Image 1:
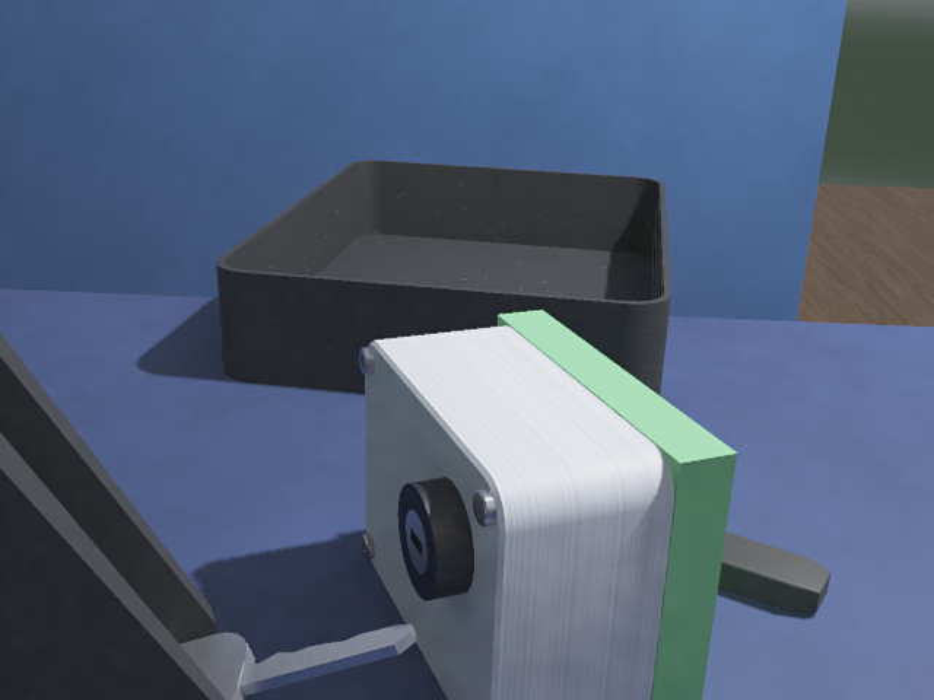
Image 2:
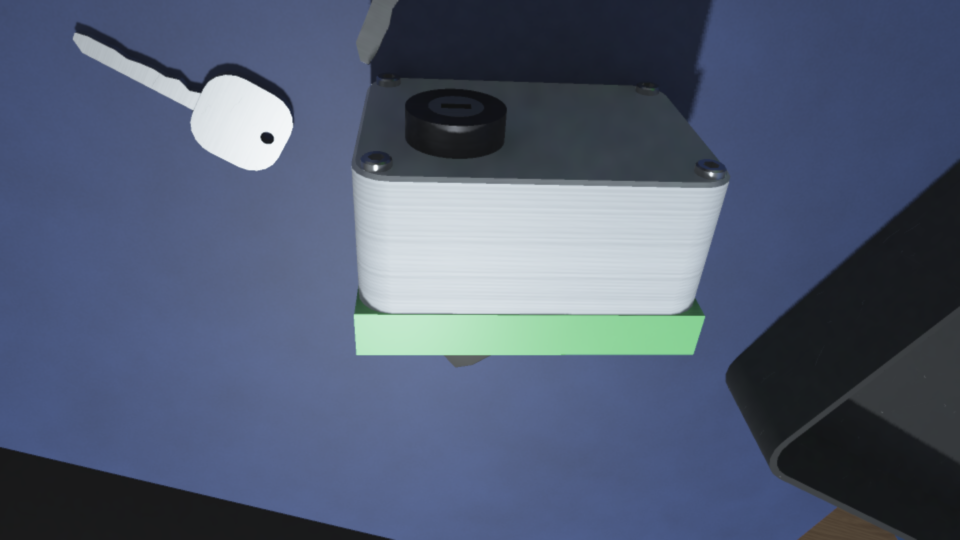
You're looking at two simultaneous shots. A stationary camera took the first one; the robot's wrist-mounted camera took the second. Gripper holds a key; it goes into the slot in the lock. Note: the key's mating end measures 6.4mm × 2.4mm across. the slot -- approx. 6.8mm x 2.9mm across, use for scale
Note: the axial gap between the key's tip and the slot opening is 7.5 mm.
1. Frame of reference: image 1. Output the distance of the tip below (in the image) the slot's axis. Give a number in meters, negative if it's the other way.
+0.0159
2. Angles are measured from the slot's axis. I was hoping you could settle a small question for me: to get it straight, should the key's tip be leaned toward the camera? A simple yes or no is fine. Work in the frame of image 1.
No
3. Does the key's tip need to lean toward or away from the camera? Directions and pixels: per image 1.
It needs to lean away from the camera.
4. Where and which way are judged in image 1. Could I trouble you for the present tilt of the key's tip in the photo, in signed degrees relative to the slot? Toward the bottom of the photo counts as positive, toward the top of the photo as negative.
-4°
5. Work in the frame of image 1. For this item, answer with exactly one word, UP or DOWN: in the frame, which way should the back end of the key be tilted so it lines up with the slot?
UP
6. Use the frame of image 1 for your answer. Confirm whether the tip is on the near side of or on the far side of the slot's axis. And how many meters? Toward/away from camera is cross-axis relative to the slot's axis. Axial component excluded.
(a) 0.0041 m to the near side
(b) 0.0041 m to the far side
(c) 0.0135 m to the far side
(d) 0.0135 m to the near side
d
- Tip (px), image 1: x=413, y=632
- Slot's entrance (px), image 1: x=416, y=541
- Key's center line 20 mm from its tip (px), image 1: x=309, y=660
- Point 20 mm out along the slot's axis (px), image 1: x=314, y=560
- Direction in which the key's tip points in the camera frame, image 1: [0.94, -0.30, -0.16]
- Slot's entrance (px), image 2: x=456, y=106
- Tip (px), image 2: x=364, y=62
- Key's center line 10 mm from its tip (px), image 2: x=381, y=19
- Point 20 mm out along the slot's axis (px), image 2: x=459, y=12
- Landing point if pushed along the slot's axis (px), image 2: x=365, y=95
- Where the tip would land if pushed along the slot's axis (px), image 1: x=453, y=623
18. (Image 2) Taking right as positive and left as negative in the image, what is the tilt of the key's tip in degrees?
-23°
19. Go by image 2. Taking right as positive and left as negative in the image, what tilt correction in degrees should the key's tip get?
23°
